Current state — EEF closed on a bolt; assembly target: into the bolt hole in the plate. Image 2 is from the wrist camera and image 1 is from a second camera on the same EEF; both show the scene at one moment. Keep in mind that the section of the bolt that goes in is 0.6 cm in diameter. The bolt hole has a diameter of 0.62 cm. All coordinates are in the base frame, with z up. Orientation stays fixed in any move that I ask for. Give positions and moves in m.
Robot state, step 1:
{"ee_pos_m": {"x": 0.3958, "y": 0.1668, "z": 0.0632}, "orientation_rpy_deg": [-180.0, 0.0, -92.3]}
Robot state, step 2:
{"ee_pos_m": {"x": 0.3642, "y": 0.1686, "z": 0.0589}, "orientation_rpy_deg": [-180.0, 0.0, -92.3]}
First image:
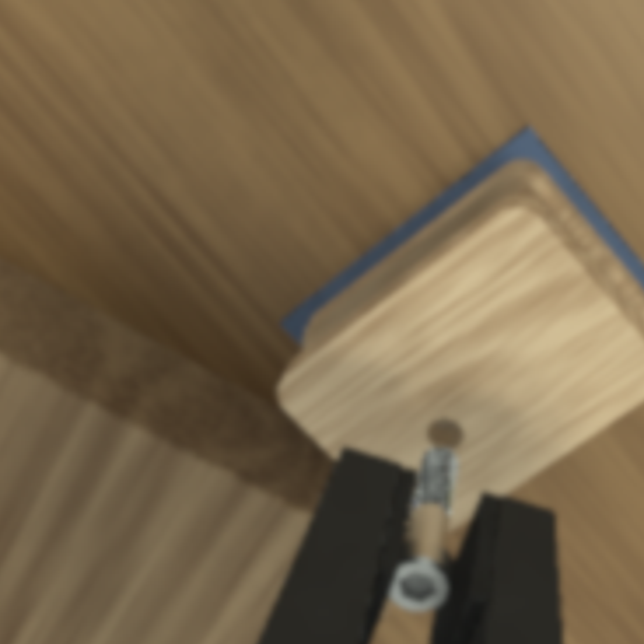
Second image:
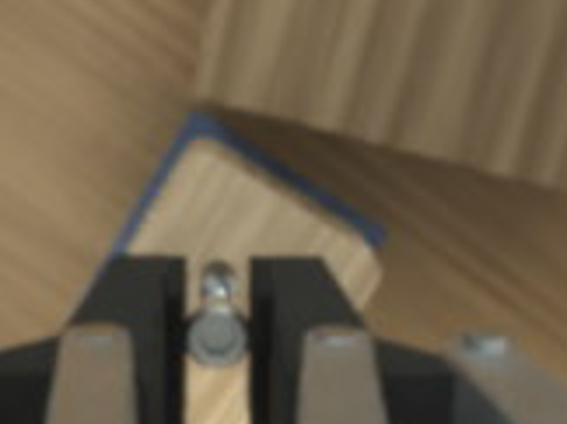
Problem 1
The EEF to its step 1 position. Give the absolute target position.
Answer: {"x": 0.3958, "y": 0.1668, "z": 0.0632}
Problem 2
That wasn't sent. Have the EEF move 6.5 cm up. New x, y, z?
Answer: {"x": 0.3642, "y": 0.1686, "z": 0.1239}
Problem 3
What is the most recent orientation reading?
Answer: [-180.0, 0.0, -92.3]
